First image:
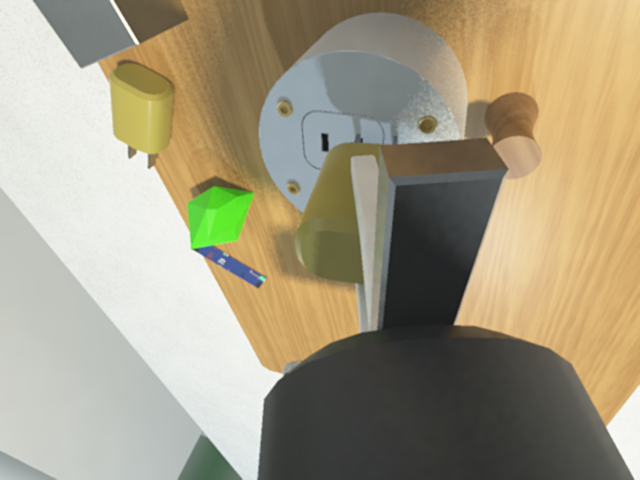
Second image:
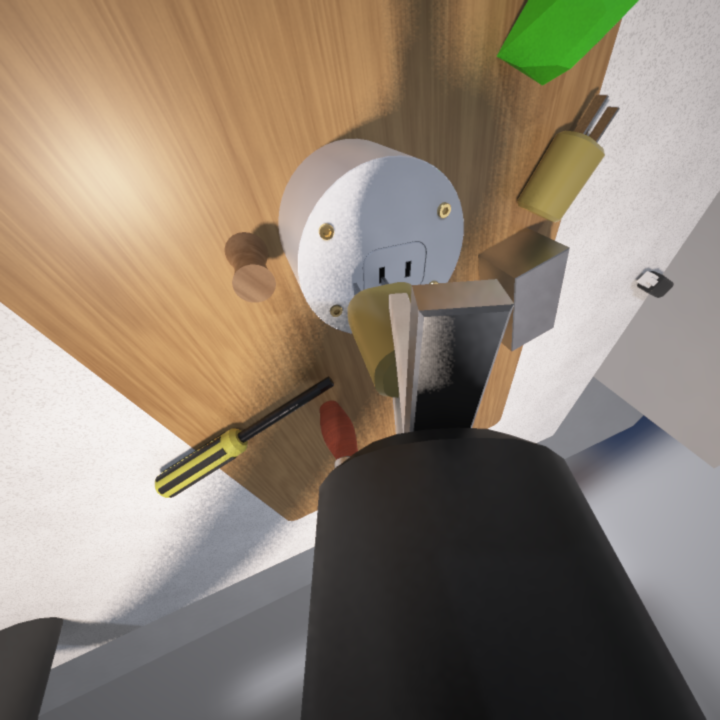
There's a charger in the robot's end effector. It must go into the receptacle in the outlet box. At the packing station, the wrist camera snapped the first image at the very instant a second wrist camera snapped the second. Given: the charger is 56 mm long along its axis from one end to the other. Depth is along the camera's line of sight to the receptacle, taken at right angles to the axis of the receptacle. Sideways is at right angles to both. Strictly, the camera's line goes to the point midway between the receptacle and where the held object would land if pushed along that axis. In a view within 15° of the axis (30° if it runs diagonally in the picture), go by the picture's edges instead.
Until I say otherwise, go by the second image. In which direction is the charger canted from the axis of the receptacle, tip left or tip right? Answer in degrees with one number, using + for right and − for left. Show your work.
Tip at [369, 286]
20 mm back along its center line: [383, 310]
If it were straight, that would be at [388, 310]
The difference has a component of 3.6 px left
At about 2.58 px/mm, that's 3.6 / 2.58 = 1.4 mm
Its rear end leans asin(1.4 / 20) = 4° that way, so its tip points right
Final answer: +4

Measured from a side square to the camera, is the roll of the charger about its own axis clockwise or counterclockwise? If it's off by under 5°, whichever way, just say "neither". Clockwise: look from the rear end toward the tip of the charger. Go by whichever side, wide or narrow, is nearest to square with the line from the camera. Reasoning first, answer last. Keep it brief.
Across its tip, its midline runs from [353, 289] to [384, 282]
Square to the camera, that would run from [355, 294] to [382, 277]
So it's rolled about 24° clockwise
Final answer: clockwise

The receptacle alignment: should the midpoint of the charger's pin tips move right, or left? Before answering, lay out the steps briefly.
Tip at [369, 286], receptacle at [395, 272]
Gap along the axis ≈ 0.8 mm
Pushed straight in, it lands at [368, 285]
Its miss has a component of 28.7 px left
Scale that way ≈ 2.32 px/mm
Offset = 28.7 / 2.32 = 12.4 mm
Final answer: right

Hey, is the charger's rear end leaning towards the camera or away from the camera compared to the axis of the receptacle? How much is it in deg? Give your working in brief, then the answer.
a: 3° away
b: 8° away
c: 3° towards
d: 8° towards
Tip at [369, 286]
20 mm back along its center line: [383, 310]
If it were straight, that would be at [388, 310]
The difference has a component of 2.3 px towards the camera
At about 1.91 px/mm, that's 2.3 / 1.91 = 1.2 mm
Its rear end leans asin(1.2 / 20) = 3° that way, so its tip points away from the camera
Final answer: c
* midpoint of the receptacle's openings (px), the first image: [341, 145]
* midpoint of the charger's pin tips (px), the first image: [376, 142]
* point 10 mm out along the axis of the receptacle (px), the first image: [333, 159]
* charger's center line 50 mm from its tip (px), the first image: [353, 242]
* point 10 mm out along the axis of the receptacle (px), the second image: [405, 282]
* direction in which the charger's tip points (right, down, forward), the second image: [-0.28, -0.66, 0.70]
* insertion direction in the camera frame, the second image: [-0.36, -0.64, 0.68]
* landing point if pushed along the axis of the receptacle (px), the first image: [377, 141]

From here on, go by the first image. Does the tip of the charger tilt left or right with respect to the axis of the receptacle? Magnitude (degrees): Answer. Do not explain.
left, 5°

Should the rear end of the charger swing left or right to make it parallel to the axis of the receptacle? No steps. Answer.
left
